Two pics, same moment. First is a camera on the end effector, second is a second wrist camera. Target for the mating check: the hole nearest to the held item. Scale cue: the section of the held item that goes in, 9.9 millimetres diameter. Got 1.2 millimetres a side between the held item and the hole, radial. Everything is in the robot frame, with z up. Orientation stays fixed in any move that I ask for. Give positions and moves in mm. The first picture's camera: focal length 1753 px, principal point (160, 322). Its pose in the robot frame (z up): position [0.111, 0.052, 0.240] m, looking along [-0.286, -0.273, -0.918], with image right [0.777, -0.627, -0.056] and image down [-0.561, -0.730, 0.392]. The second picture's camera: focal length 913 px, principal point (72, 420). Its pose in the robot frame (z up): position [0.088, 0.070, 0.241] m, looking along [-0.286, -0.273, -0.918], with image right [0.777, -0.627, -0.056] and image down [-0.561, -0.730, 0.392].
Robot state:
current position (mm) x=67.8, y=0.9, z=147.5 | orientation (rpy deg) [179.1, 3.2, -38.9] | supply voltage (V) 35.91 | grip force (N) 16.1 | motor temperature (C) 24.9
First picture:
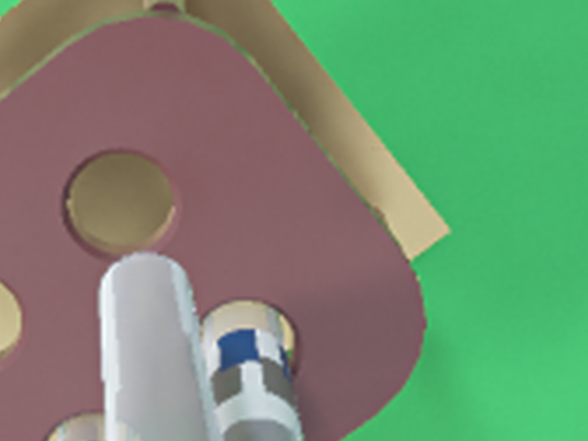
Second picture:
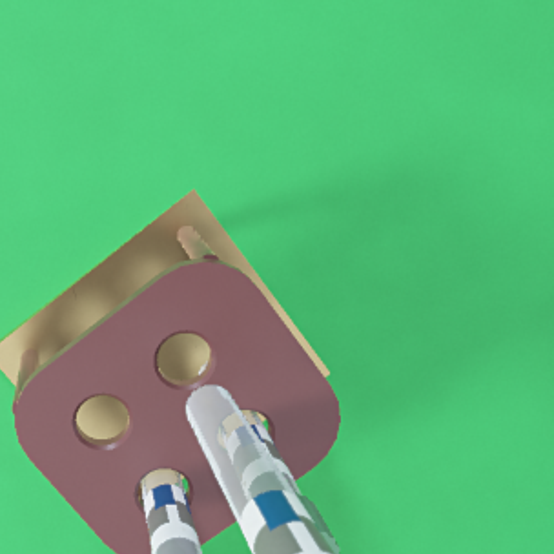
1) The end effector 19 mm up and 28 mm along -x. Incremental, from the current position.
x=-28.0, y=0.0, z=19.0
